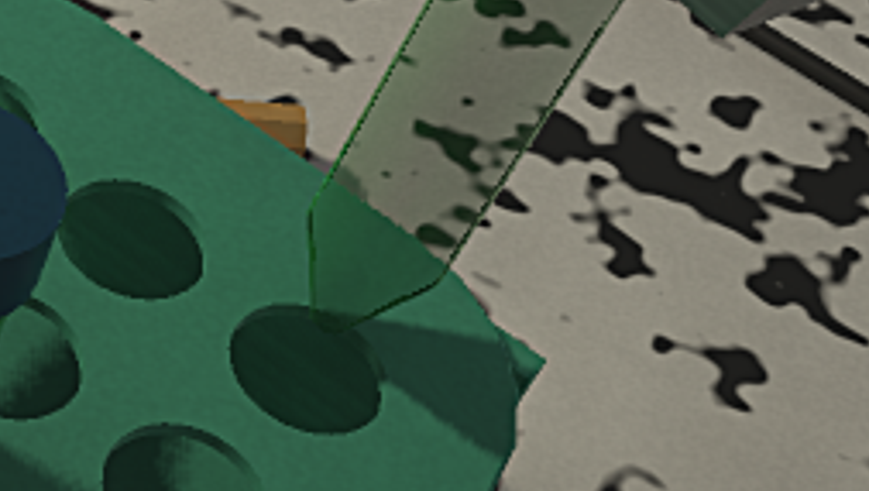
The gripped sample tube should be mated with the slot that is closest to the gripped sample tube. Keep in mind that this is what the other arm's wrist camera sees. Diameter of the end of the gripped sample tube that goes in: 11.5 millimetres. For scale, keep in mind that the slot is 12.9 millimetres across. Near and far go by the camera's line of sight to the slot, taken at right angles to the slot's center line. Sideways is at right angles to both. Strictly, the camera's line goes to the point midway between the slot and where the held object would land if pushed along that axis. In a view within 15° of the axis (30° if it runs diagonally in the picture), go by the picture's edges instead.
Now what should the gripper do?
Swing the gripped sample tube's back end 4° nearer to the camera, pivoting on its leading end. Move the gripped sample tube 5.4 mm nearer to the camera. Then push it straight in.
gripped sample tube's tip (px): (328, 320)
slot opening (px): (308, 367)
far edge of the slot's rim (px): (336, 316)
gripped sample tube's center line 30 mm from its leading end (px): (482, 65)
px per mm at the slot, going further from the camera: 9.3
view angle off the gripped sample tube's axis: 47°
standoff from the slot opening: 0.3 mm
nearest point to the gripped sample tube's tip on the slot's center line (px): (309, 365)
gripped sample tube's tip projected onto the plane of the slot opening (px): (327, 322)
